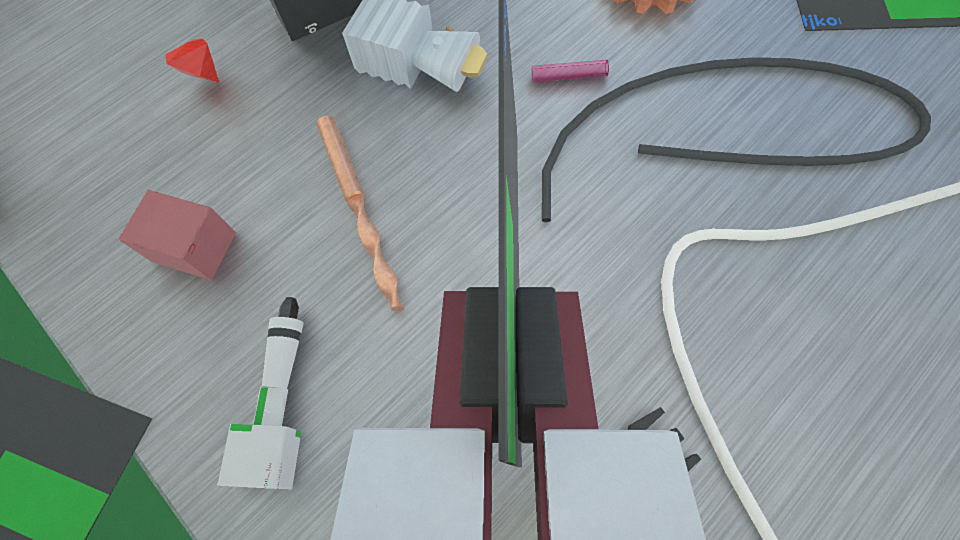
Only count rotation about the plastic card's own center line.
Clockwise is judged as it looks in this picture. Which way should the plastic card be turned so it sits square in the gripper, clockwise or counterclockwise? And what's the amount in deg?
clockwise, 4°
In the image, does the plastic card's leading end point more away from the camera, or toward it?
away
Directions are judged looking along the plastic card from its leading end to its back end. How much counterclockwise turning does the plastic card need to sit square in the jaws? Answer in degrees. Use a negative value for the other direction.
4
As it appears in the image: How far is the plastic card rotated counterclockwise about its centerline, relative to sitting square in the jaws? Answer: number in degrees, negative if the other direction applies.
4
